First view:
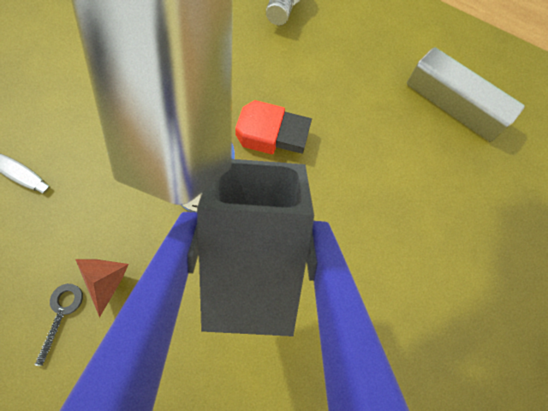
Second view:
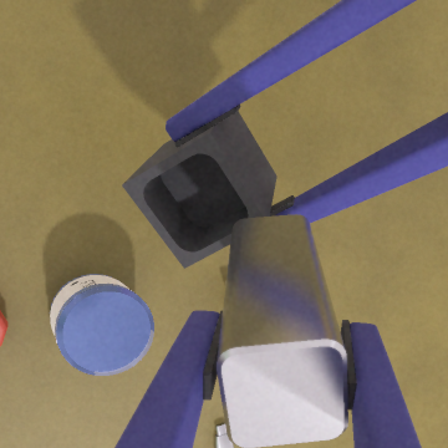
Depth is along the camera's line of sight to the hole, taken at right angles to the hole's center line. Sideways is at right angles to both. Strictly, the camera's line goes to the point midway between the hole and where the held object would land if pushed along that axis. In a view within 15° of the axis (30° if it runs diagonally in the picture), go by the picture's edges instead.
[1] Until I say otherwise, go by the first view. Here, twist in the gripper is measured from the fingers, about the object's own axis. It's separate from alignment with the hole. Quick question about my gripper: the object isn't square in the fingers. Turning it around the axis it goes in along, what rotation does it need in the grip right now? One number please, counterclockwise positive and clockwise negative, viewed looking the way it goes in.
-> -8°
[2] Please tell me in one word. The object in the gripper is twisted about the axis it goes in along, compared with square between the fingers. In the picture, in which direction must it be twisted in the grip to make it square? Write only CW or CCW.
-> CW
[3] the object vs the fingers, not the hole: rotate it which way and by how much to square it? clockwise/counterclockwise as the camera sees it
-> clockwise, 8°
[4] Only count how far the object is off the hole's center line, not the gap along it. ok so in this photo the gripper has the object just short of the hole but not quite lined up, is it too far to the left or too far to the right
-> too far to the left
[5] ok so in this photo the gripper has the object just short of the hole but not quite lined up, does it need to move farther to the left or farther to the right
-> farther to the right
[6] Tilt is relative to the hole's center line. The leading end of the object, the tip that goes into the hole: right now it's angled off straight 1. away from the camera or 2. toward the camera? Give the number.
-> 1
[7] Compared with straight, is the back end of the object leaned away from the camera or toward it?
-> Toward the camera
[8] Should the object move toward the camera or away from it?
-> away
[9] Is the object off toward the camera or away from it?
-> toward
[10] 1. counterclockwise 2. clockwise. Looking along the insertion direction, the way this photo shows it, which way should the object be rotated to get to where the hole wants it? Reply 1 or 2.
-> 1
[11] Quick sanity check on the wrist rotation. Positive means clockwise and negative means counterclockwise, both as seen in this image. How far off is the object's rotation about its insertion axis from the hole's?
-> 26°
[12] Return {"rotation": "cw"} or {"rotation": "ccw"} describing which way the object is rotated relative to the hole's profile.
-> {"rotation": "cw"}
